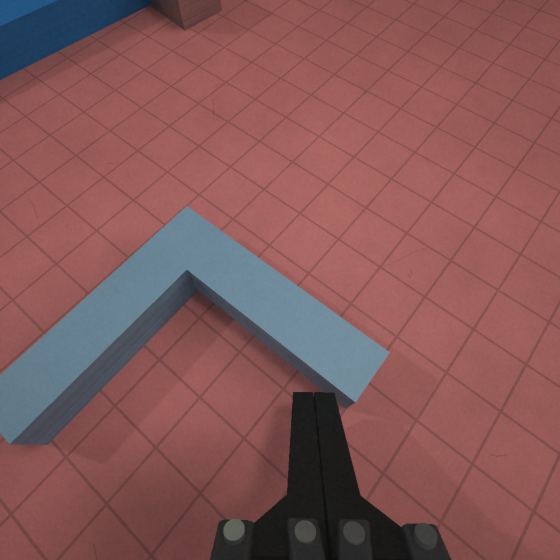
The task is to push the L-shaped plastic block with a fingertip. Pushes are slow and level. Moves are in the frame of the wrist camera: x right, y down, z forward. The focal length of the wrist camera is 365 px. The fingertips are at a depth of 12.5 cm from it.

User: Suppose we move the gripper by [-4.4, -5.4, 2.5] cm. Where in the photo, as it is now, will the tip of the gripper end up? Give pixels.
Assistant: [199, 262]

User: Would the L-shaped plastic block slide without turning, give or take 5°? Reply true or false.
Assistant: false
